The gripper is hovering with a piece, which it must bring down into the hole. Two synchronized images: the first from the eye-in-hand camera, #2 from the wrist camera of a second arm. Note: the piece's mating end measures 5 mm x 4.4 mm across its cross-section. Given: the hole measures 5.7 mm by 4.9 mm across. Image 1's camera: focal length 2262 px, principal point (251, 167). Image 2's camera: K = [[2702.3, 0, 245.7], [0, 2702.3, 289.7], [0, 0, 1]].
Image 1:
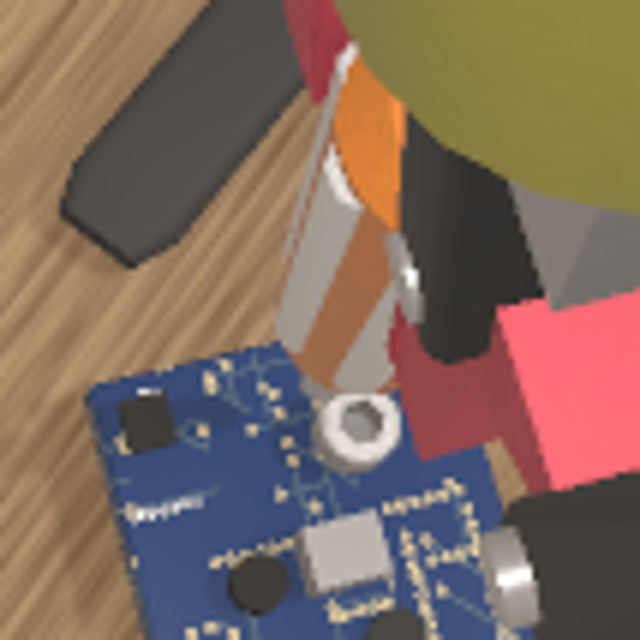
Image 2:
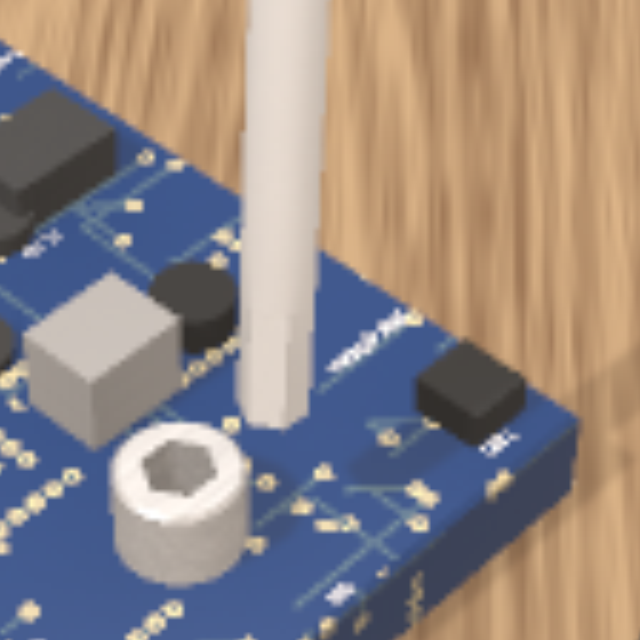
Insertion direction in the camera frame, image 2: [0.00, 0.72, 0.70]
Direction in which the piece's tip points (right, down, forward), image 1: [-0.04, 0.21, 0.98]
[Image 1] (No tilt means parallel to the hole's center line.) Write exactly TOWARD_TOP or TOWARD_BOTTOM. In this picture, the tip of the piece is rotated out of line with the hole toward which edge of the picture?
TOWARD_TOP
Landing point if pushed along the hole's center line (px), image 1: (313, 394)
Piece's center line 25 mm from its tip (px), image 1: (336, 355)
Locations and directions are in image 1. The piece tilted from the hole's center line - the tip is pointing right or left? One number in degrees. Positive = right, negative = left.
5
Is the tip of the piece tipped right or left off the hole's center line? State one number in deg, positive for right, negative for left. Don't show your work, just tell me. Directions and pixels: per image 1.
5
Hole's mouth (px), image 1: (361, 422)
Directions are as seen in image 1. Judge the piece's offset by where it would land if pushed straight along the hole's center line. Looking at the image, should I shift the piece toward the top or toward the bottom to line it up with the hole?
Shift it toward the bottom of the image.
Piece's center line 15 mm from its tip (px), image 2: (279, 232)
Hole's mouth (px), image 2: (178, 467)
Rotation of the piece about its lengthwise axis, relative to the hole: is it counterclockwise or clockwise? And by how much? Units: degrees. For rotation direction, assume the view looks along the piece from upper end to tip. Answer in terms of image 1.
0°
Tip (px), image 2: (272, 410)
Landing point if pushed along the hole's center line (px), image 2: (272, 465)
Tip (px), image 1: (320, 383)
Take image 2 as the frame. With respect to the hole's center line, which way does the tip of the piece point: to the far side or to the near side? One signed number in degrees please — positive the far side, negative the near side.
-8
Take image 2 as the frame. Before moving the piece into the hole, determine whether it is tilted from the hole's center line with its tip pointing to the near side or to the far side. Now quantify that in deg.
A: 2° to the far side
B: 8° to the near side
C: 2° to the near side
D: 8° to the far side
B
